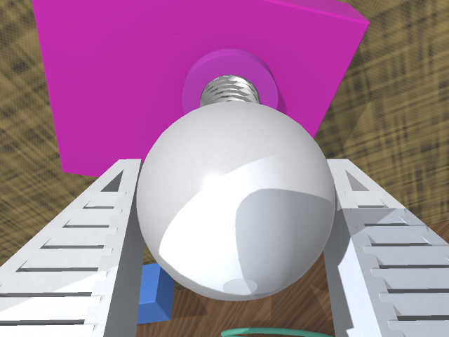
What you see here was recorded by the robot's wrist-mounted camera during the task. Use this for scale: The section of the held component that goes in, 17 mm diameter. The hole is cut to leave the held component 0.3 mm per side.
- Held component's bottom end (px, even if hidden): (229, 100)
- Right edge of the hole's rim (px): (259, 101)
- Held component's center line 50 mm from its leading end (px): (237, 245)
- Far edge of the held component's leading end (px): (230, 122)
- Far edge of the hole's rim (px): (231, 128)
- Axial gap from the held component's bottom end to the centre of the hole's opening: 0 mm
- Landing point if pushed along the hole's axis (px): (229, 100)
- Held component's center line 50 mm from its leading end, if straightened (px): (237, 245)
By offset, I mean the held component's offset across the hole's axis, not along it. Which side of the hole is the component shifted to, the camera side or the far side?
The camera side, 1 mm.
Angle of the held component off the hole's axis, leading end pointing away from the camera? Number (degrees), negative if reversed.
0
